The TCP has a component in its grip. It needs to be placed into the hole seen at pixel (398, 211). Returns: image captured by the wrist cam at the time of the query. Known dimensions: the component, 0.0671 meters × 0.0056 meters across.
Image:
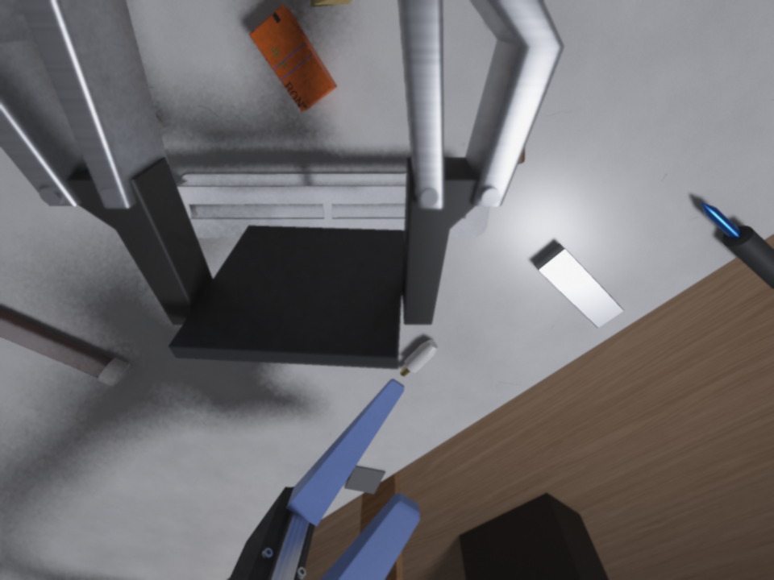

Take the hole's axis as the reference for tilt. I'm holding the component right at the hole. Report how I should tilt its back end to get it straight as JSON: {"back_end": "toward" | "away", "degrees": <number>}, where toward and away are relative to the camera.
{"back_end": "toward", "degrees": 12}

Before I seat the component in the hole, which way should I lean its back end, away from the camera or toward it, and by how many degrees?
Toward the camera, by 12 degrees.

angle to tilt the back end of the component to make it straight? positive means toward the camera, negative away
+12°

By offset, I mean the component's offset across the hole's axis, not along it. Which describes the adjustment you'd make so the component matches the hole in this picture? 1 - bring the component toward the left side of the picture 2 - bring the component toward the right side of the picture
2

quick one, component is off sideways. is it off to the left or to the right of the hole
to the left

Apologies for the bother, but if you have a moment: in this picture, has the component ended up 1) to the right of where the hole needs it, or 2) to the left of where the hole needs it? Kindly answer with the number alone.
2

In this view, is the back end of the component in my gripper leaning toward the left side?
Yes

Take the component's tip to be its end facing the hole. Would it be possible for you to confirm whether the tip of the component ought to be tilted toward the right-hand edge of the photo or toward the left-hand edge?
It ought to be tilted toward the left-hand edge.

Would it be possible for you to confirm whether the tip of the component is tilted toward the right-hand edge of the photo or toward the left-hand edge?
It is tilted toward the right-hand edge.
